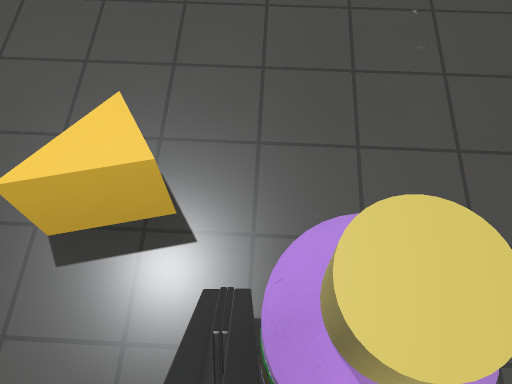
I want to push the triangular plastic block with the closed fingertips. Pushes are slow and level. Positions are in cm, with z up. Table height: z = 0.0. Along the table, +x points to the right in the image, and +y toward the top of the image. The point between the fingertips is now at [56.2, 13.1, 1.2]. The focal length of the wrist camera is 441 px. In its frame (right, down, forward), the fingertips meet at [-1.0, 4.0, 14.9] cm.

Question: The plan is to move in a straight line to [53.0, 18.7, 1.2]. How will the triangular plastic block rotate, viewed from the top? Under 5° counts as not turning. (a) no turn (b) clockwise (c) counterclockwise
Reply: c
